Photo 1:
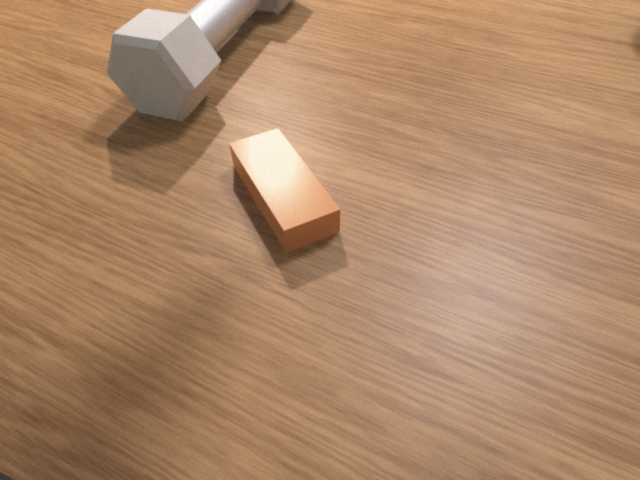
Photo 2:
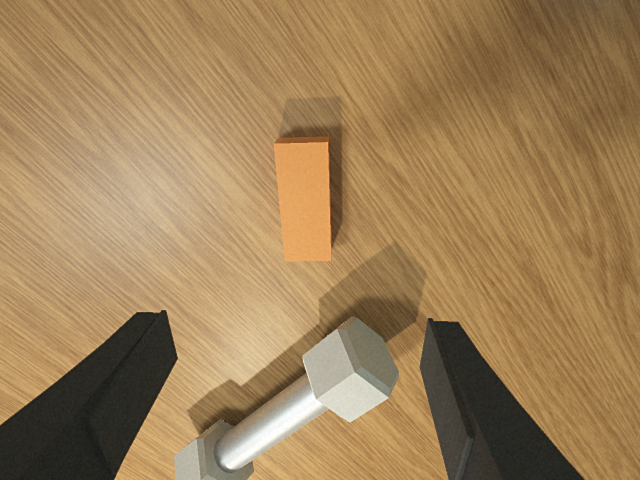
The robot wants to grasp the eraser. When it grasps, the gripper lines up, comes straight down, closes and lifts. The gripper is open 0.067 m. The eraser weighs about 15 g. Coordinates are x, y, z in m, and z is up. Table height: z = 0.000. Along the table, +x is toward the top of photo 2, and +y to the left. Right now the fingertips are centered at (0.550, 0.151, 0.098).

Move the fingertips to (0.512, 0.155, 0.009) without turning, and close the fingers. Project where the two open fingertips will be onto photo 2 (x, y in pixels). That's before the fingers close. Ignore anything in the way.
(248, 276) and (372, 279)

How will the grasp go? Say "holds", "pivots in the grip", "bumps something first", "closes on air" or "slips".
closes on air

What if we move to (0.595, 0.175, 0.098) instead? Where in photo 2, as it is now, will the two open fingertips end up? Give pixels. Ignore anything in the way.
(26, 172) and (335, 176)

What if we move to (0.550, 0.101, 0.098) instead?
(358, 341) and (620, 349)
